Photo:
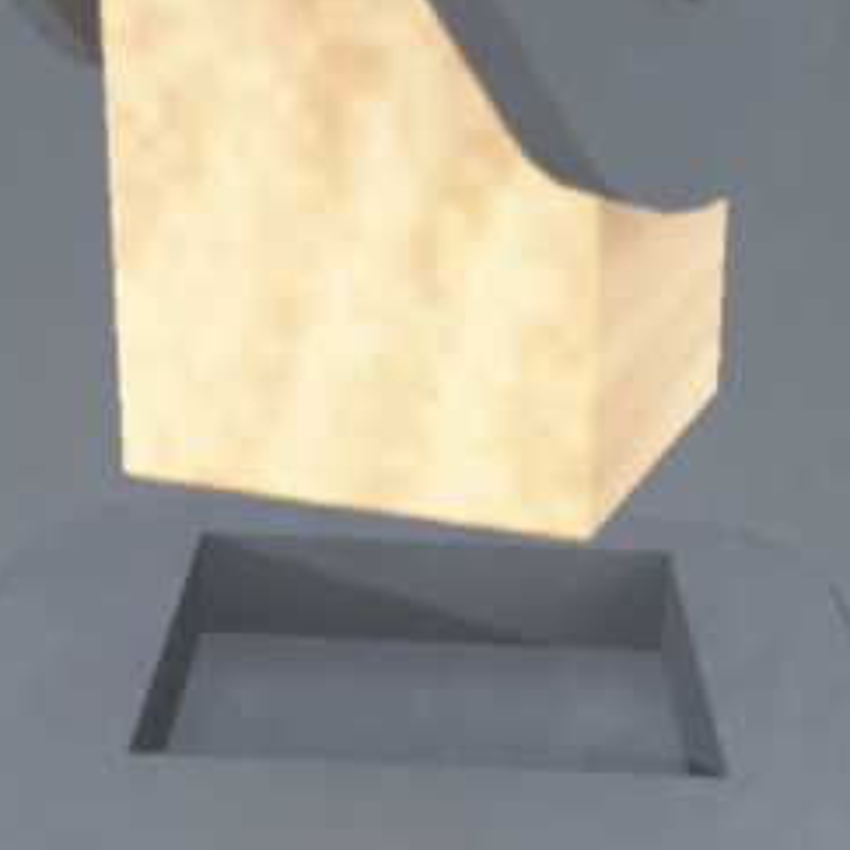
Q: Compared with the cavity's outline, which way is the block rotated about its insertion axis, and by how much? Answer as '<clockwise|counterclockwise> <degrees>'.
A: clockwise 21
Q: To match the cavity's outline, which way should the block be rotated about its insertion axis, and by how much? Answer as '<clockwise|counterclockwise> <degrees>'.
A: counterclockwise 21
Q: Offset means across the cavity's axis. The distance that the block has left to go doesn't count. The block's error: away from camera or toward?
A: Away from the camera.
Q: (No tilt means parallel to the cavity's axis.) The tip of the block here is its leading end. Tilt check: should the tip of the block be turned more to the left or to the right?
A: left
